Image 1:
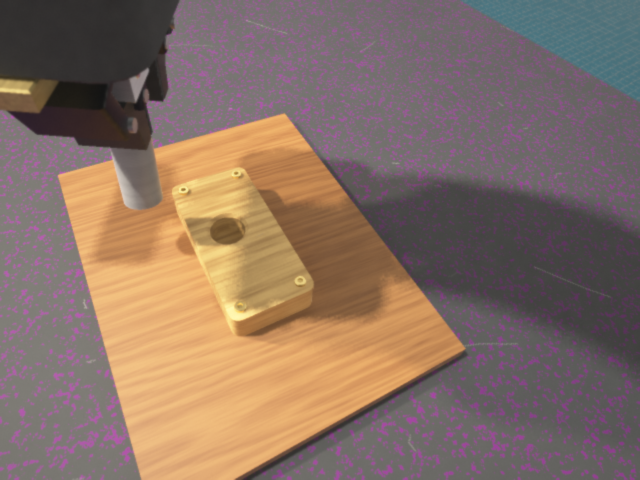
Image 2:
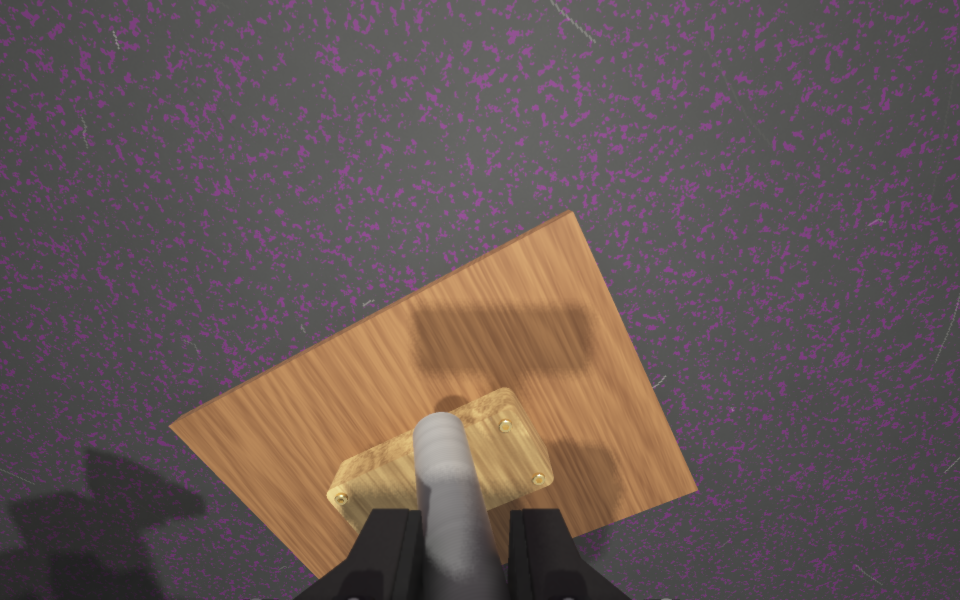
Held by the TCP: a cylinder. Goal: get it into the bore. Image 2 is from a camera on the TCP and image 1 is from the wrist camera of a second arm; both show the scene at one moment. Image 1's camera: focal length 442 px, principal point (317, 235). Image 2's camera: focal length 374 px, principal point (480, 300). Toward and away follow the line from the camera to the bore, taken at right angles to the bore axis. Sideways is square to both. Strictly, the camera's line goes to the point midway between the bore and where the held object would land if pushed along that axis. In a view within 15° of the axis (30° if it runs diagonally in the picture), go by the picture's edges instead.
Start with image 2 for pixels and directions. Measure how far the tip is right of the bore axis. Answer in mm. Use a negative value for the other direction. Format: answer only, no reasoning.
-4.3
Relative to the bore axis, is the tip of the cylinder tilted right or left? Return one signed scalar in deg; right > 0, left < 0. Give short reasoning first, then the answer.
Tip at (438, 434)
30 mm back along its center line: (453, 517)
If it were straight, that would be at (425, 520)
The difference has a component of 27.1 px right
At about 4.29 px/mm, that's 27.1 / 4.29 = 6.3 mm
Its tail end leans asin(6.3 / 30) = 12° that way, so its tip points left
Answer: -12
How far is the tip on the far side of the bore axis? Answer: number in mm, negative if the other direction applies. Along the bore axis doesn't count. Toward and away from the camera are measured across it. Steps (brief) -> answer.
Image 2: tip at (438, 434), bore at (446, 476)
Image 1: tip at (143, 198), bore at (227, 228)
Let g be the gap along the axis, d the offset away from image 2's camera, and s the offset to the right in image 2
s ≈ -4.3 mm
In image 2 it looks -11.6 mm out along the axis: 0.7 g + 0.71 d + 0.01 s = -11.6
In image 1 it looks -33.4 mm across the axis (right is positive): 0.93 d + 0.36 s = -33.4
Solving: g = 18.2 mm, d = -34.2 mm
Answer: -34.2
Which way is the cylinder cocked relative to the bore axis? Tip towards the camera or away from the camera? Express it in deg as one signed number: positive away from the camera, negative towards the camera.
2
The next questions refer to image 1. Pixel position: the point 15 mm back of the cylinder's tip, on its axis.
(136, 168)
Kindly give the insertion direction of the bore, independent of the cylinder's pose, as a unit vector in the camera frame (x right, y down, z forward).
[-0.07, 0.61, 0.79]
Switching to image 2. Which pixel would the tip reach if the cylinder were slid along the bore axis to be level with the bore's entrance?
(444, 400)
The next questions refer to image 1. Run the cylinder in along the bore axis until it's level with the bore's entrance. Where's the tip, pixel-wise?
(152, 225)
